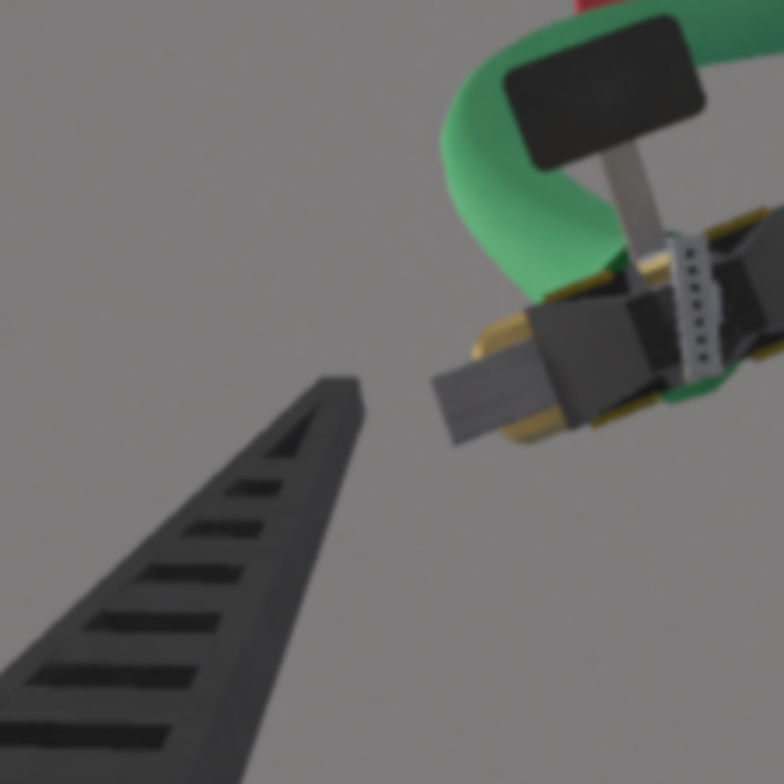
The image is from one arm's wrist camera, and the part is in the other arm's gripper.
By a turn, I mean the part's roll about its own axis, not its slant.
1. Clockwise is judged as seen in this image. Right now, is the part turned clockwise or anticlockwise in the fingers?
Clockwise
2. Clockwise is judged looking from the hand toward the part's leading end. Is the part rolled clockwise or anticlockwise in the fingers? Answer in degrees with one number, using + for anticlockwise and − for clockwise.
15
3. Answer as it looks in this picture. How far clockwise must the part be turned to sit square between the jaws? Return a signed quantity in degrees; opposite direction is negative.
-15
